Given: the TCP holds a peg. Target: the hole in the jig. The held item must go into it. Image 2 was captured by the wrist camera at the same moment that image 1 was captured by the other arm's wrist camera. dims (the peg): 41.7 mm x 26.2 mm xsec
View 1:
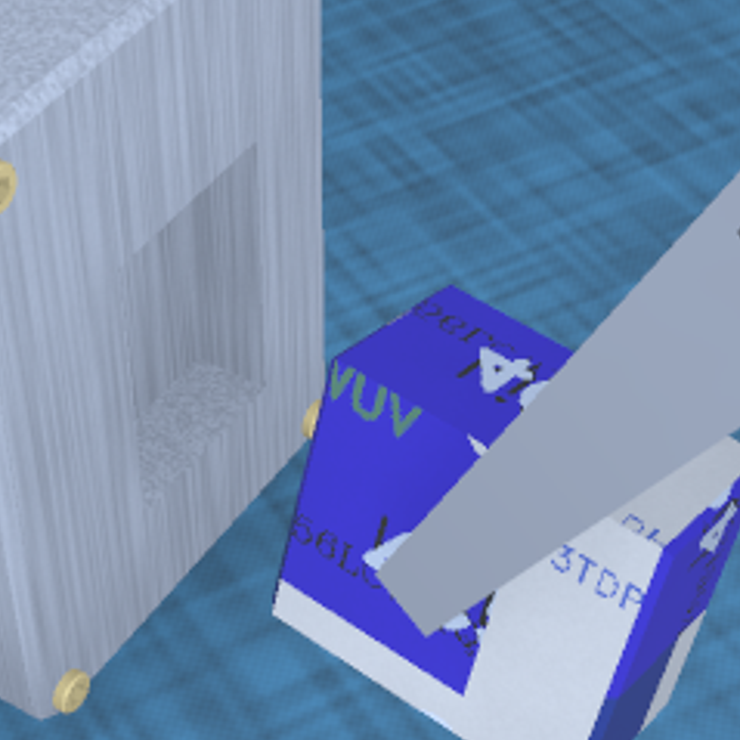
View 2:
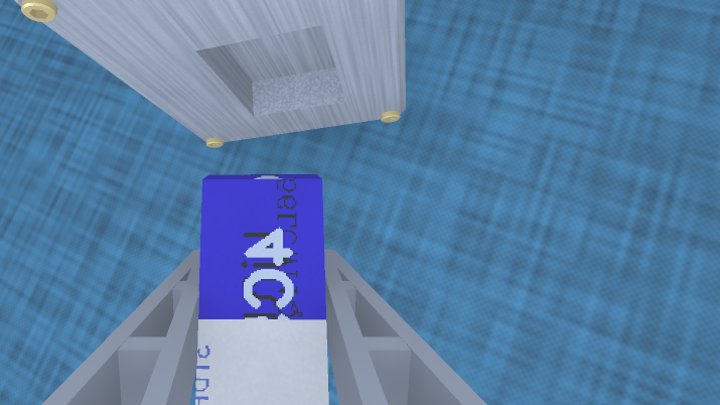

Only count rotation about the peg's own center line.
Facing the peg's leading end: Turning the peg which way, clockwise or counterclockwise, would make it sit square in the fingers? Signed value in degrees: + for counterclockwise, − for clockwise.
+2
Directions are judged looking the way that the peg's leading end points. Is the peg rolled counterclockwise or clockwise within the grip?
Counterclockwise
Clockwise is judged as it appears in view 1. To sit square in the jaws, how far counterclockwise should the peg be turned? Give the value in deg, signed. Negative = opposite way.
-2
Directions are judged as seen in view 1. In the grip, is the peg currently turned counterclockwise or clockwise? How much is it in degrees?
Counterclockwise, 2°
